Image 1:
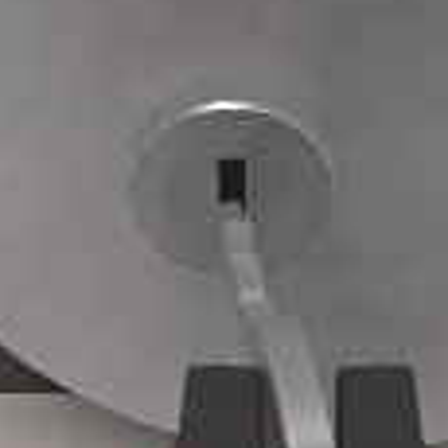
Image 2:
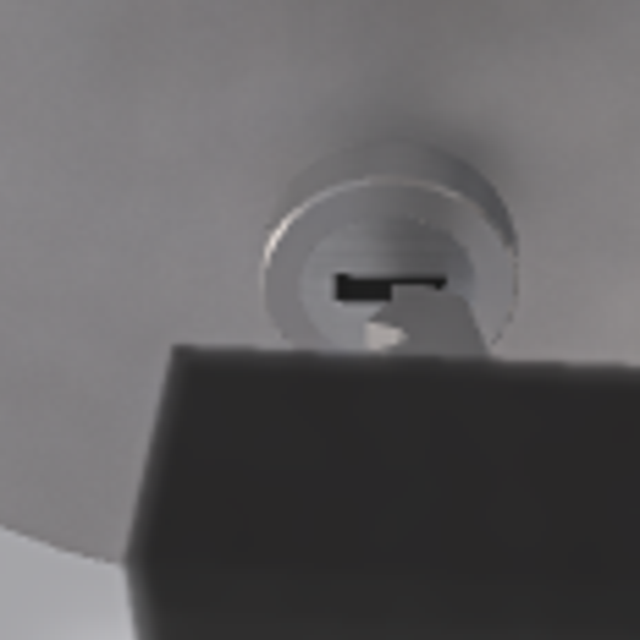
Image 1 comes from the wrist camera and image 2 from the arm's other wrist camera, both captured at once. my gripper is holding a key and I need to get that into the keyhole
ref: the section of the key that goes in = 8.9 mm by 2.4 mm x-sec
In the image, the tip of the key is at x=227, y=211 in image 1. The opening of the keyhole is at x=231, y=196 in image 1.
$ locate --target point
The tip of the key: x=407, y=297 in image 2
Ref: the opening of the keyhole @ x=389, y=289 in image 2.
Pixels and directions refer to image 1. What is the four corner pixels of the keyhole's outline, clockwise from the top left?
x=216, y=158, x=244, y=157, x=246, y=233, x=219, y=233
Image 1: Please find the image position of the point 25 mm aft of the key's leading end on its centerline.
x=276, y=398
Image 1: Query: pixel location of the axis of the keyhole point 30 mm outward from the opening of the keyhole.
x=230, y=398
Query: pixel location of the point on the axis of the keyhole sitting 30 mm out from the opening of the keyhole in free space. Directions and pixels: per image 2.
x=386, y=536
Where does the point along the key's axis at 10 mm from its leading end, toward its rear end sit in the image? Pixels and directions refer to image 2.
x=425, y=352
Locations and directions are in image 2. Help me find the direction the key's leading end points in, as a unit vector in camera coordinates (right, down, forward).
[-0.15, -0.47, 0.87]
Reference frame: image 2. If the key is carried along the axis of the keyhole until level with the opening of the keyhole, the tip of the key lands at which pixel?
x=407, y=294
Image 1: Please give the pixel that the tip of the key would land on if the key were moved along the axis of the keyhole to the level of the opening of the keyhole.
x=228, y=208
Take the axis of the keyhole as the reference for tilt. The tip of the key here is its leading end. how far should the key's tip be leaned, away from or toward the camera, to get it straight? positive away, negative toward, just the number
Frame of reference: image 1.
+8°
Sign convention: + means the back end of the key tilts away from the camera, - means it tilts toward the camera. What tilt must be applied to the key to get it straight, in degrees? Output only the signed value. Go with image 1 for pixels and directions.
-8
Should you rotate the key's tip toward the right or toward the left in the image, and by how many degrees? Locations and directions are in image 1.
Toward the right, 10°
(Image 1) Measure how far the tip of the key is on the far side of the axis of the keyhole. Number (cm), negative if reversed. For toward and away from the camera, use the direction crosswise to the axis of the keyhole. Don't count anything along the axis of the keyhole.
0.2
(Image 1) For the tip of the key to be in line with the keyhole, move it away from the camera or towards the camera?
towards
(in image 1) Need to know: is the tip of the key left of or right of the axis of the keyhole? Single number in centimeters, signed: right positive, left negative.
0.0
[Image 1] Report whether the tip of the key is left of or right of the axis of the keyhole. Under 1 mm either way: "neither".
neither
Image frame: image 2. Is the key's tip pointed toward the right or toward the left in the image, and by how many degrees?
Toward the left, 8°
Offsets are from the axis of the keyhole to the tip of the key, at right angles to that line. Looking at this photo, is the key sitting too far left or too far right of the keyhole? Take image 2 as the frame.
It's sitting too far right.
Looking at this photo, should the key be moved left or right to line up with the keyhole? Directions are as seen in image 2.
It should be moved left.
